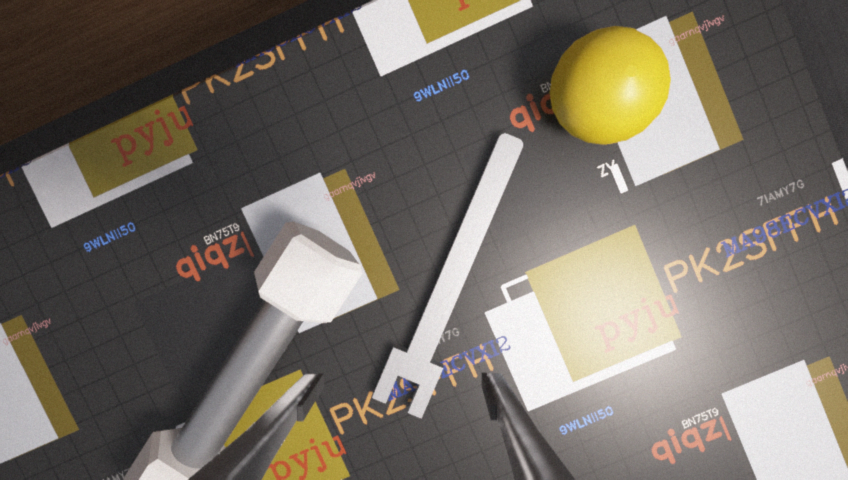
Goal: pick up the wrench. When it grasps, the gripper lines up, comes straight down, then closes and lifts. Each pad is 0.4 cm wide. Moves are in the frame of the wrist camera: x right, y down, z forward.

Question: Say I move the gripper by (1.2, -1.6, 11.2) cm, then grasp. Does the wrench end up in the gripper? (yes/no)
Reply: no
